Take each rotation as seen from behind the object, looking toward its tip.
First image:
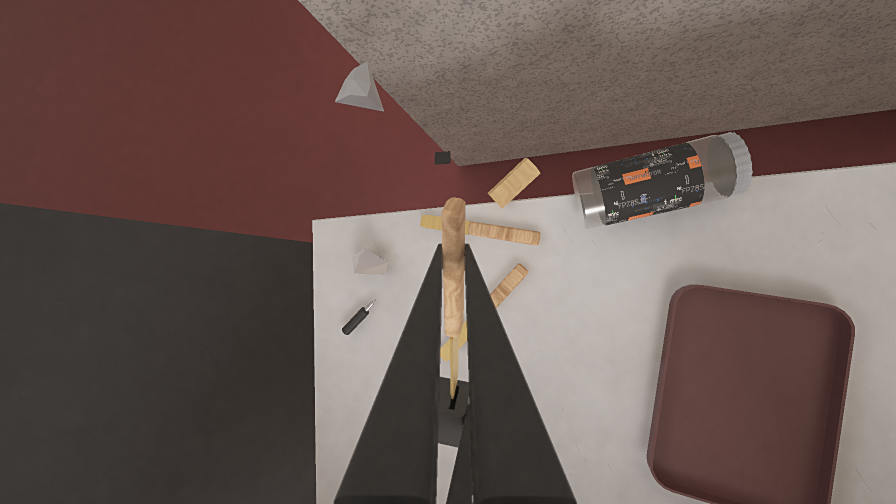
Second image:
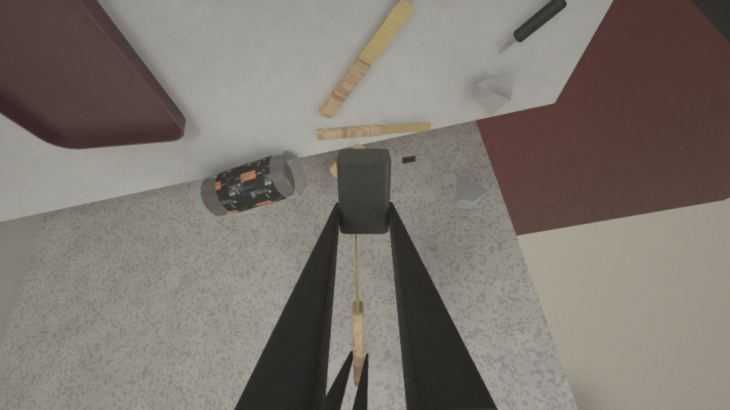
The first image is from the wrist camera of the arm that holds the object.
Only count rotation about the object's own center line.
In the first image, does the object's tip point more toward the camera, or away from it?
away

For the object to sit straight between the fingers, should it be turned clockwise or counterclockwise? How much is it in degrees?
counterclockwise, 12°

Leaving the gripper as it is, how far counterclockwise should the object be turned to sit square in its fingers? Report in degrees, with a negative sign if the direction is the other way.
12

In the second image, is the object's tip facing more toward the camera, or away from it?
toward
